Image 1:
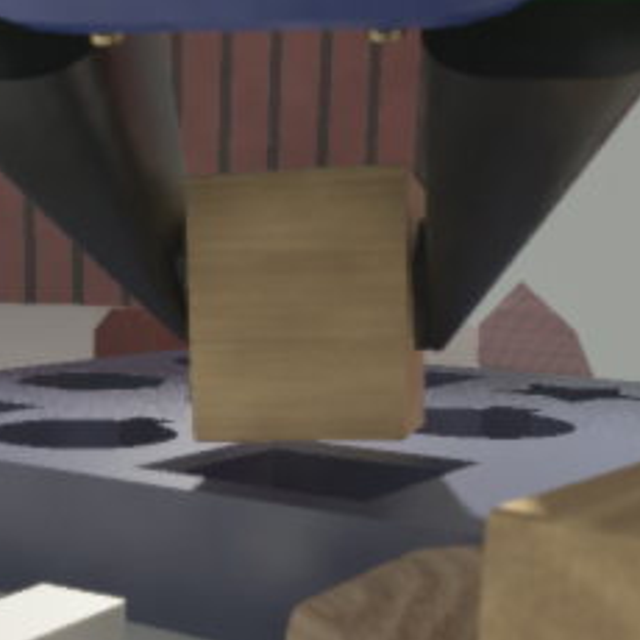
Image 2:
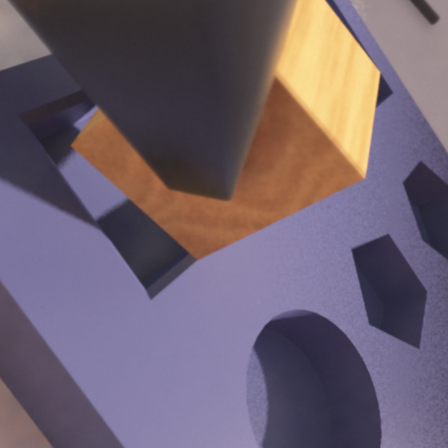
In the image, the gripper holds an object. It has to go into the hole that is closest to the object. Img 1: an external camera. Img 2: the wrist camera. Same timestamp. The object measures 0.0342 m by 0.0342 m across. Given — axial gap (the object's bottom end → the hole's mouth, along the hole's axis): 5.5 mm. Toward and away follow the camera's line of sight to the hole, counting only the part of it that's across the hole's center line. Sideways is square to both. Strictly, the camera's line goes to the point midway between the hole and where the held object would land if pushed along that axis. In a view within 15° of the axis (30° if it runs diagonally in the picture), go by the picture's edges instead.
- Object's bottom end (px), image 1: [315, 433]
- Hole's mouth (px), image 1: [311, 464]
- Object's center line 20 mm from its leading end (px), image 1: [313, 314]
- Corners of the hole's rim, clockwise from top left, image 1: [148, 466], [273, 437], [467, 462], [359, 498]
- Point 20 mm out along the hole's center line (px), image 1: [316, 347]
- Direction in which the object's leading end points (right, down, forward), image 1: [0.03, 0.99, 0.16]
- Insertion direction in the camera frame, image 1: [-0.02, 0.97, 0.24]
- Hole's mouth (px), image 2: [154, 167]
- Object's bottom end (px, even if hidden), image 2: [163, 155]
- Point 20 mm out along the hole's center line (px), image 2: [209, 124]
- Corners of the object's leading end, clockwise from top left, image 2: [135, 59], [233, 161], [195, 257], [72, 147]
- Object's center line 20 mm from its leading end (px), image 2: [230, 110]
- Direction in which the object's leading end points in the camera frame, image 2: [-0.71, 0.36, 0.61]
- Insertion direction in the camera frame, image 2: [-0.64, 0.36, 0.68]
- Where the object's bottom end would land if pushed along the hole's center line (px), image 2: [149, 166]
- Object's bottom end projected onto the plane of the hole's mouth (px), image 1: [313, 465]
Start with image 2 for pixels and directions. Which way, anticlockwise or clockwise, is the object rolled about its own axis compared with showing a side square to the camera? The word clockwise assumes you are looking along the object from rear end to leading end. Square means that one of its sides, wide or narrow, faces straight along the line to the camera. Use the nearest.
Anticlockwise
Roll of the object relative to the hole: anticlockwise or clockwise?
Anticlockwise
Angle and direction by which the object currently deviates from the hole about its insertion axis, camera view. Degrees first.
21° counterclockwise
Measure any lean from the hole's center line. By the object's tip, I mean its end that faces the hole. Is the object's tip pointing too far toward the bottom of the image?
No
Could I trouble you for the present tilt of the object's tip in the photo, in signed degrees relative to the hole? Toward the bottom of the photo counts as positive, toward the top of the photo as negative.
-3°
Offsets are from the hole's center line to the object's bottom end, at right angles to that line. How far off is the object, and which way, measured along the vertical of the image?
0.8 mm toward the top
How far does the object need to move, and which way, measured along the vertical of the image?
0.8 mm toward the bottom
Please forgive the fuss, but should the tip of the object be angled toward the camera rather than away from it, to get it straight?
No
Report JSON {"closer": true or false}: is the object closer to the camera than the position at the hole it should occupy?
{"closer": true}
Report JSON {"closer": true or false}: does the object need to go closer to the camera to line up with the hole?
{"closer": false}
